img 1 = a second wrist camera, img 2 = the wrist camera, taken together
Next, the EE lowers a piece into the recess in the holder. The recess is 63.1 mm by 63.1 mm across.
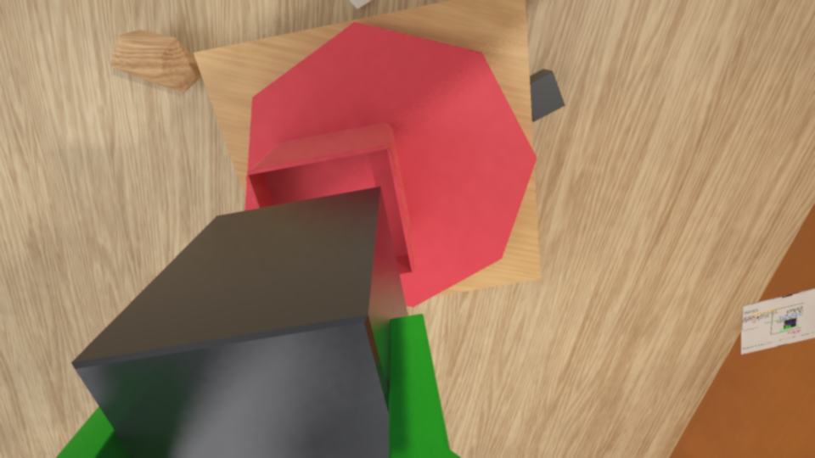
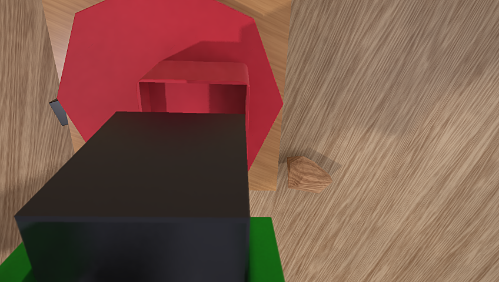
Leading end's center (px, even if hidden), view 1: (320, 272)
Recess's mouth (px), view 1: (334, 226)
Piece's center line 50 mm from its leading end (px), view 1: (291, 361)
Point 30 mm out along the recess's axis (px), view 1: (325, 255)
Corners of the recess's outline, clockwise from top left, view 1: (248, 174), (387, 149), (411, 272), (289, 293)
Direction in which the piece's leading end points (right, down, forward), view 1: [-0.02, -0.42, 0.91]
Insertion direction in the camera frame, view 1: [-0.02, -0.42, 0.91]
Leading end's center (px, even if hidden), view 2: (184, 166)
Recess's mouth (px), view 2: (195, 132)
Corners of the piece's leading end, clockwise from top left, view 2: (119, 112), (242, 115), (240, 213), (134, 212)
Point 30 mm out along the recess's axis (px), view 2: (188, 154)
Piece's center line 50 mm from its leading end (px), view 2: (164, 234)
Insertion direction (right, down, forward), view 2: [-0.02, -0.42, 0.91]
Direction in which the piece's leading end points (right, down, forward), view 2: [-0.03, -0.43, 0.90]
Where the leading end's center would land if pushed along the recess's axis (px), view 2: (195, 132)
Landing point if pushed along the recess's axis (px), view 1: (334, 226)
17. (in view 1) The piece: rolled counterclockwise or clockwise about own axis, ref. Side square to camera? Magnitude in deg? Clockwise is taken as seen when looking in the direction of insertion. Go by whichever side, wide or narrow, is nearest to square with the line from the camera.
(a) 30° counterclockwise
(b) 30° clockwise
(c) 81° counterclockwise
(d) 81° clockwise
a
